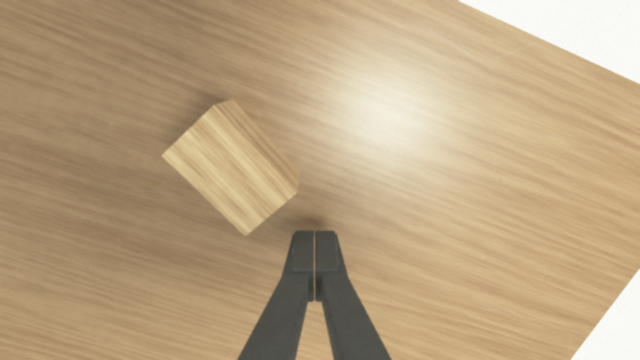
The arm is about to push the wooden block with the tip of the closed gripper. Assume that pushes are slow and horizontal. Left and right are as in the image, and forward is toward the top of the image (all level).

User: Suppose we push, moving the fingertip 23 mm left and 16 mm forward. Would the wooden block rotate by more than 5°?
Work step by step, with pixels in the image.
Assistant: The push goes from (314, 244) to (251, 205).
In the image, it goes mostly left.
The center of mass is at (238, 164).
The push's line passes below the center of mass.
Pushing left, below the center of mass, turns it clockwise.
Answer: Yes.

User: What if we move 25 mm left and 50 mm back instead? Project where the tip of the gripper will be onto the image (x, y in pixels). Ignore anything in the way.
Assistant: (256, 350)
